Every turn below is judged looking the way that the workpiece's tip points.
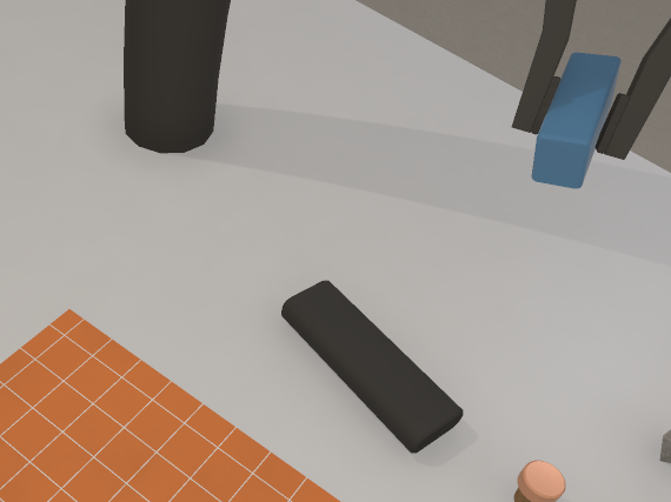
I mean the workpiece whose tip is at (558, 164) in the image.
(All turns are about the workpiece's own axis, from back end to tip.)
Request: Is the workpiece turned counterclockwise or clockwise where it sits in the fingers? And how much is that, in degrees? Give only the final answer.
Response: clockwise, 10°

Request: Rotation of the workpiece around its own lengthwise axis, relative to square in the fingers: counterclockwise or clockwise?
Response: clockwise
